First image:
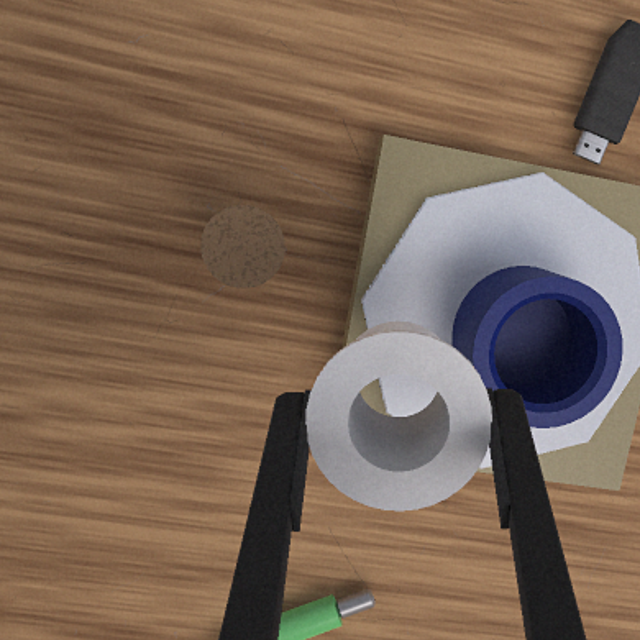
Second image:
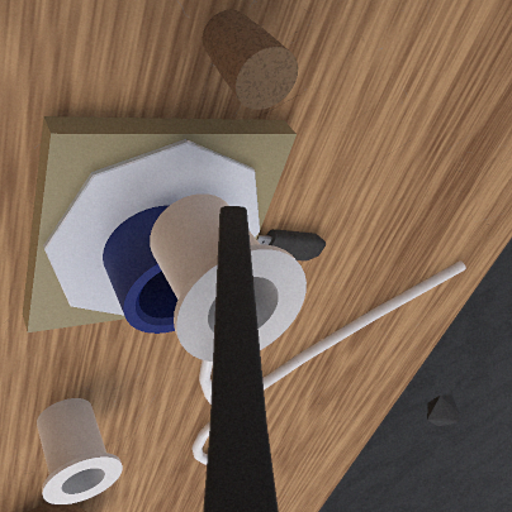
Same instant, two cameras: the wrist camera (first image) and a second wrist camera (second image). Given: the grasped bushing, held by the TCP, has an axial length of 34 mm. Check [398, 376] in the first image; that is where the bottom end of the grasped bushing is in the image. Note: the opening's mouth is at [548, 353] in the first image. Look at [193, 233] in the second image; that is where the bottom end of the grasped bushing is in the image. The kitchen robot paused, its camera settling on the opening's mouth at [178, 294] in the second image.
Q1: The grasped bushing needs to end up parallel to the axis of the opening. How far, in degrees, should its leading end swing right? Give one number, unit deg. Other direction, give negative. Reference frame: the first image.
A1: -8
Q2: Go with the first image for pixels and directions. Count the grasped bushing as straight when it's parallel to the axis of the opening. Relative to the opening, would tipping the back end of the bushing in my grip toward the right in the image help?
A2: Yes
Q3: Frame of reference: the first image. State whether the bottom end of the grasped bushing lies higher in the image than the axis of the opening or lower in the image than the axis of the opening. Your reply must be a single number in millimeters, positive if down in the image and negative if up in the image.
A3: 1.7
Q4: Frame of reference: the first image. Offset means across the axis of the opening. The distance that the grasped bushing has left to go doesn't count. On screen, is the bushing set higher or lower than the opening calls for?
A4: lower
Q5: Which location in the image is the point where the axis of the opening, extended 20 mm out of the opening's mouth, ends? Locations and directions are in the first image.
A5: [578, 372]
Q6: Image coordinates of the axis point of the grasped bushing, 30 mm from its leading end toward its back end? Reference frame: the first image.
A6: [398, 417]
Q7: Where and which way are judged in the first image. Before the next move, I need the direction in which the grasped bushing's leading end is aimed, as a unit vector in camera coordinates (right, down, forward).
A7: [0.00, -0.20, 0.98]
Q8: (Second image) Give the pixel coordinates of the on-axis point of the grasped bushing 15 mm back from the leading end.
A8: [214, 264]
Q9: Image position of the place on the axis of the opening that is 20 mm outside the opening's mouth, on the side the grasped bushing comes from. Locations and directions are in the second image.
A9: [201, 340]
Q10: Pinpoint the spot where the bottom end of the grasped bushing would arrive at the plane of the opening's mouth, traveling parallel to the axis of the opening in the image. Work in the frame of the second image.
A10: [178, 207]
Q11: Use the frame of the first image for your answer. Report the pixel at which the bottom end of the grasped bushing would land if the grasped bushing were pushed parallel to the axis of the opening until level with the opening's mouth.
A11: [391, 365]
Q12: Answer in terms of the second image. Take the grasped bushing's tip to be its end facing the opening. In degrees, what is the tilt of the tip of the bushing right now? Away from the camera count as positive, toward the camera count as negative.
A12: +8°
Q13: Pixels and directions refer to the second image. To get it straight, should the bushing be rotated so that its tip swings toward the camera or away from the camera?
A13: Toward the camera
